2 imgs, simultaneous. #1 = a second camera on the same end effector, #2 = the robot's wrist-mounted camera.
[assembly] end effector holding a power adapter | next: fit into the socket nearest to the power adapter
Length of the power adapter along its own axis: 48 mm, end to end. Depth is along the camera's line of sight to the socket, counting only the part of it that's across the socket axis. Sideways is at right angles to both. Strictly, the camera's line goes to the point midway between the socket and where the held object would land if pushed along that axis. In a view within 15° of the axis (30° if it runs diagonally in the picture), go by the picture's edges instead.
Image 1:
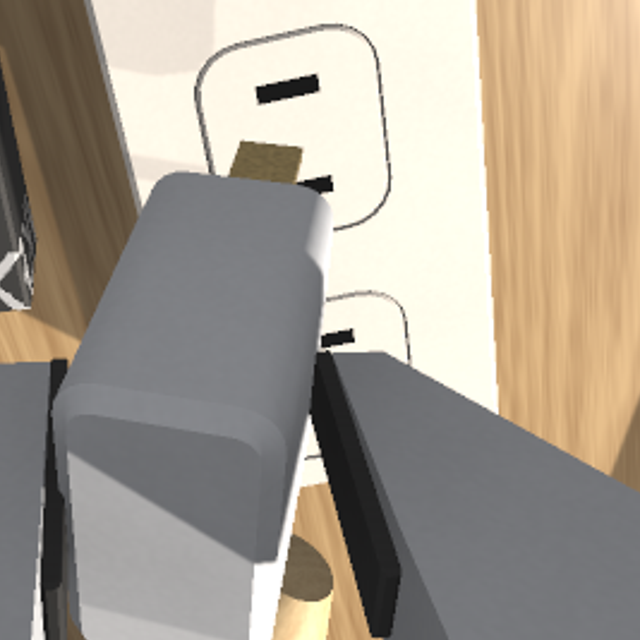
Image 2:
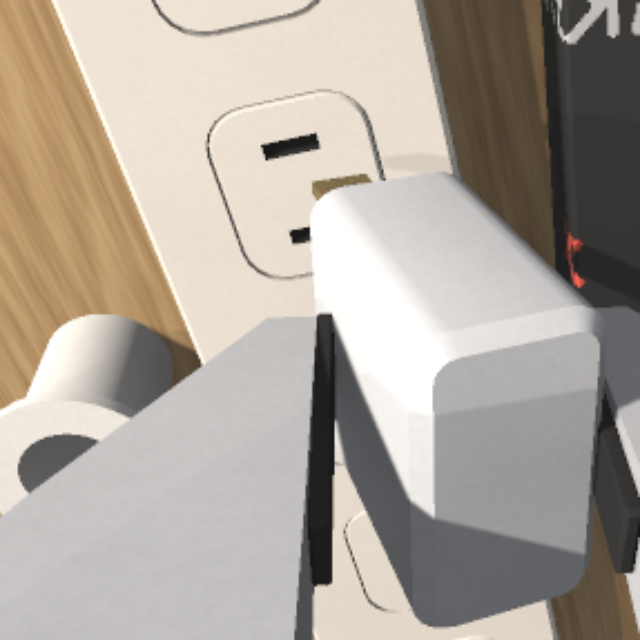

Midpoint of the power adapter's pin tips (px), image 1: (268, 201)
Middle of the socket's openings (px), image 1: (295, 140)
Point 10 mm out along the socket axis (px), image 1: (310, 179)
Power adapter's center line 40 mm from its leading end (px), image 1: (185, 478)
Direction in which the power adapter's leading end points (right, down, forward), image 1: [0.24, -0.59, 0.77]
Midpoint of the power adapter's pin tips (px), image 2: (341, 232)
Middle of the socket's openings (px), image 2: (304, 190)
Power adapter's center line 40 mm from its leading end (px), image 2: (475, 430)
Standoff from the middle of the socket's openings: 13 mm
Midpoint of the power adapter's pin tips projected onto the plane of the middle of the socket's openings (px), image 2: (342, 181)
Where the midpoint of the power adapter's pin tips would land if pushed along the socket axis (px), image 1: (253, 150)

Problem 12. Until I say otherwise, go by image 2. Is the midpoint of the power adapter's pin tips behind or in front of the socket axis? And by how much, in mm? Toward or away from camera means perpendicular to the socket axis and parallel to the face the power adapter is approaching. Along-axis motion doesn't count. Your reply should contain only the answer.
In front, 2 mm

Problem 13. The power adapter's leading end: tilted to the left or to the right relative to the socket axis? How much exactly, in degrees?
Left, 16.2 degrees

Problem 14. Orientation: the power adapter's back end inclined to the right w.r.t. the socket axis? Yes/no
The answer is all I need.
Yes

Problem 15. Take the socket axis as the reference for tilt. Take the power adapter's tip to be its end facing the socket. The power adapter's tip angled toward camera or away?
away

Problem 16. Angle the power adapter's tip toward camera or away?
toward

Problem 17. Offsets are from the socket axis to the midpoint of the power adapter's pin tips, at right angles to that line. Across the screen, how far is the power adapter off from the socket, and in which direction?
5 mm to the right

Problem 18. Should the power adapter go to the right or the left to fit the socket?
It should go to the left.

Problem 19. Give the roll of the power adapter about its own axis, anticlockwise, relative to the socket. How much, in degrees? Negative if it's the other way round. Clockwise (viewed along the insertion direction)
-11.9

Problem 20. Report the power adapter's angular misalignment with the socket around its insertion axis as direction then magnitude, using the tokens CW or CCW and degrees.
CW 11.9
